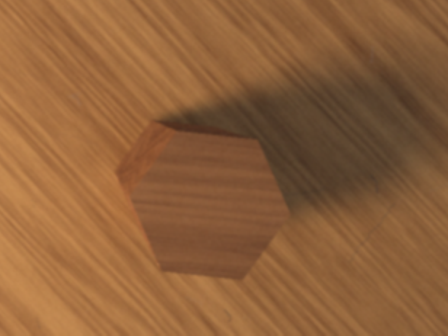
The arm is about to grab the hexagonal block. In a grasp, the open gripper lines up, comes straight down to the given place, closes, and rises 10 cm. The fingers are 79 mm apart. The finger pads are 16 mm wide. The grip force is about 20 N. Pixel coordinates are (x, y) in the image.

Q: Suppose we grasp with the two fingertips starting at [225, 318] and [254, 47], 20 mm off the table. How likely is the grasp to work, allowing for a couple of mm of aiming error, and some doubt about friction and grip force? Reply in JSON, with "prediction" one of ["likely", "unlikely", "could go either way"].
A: {"prediction": "could go either way"}
